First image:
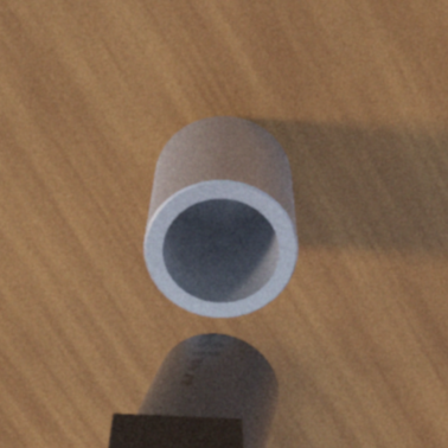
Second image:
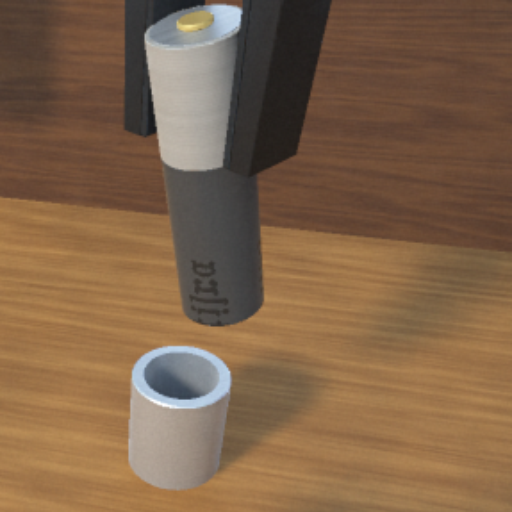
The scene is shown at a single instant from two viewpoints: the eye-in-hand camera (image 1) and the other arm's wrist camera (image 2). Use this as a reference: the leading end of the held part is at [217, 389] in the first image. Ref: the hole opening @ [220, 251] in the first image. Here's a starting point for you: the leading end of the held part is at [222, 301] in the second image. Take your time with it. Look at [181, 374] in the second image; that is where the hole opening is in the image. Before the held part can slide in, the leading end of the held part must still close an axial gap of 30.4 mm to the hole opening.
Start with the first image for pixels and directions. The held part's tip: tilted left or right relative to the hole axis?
Right
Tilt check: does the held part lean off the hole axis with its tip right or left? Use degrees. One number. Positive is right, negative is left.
9
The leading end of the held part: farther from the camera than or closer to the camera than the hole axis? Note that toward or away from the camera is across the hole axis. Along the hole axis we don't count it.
Farther
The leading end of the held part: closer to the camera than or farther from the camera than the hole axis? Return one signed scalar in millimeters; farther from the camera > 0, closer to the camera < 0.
10.6
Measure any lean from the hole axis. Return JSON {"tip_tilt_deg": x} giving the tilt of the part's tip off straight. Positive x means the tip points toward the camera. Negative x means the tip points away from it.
{"tip_tilt_deg": -6}
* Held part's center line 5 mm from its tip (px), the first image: [212, 402]
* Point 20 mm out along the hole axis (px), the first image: [219, 303]
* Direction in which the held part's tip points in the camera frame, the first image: [0.20, -0.31, 0.93]
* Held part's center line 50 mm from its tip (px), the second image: [204, 118]
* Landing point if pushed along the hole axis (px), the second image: [210, 391]
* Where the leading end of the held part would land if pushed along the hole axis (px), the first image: [220, 301]
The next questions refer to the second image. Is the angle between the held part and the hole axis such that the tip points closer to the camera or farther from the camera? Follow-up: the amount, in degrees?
Farther, 4°
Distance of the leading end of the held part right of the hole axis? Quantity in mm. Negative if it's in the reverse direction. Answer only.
8.8
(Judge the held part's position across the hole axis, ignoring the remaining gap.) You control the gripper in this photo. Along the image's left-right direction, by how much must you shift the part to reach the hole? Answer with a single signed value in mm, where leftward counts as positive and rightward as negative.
+8.8 mm
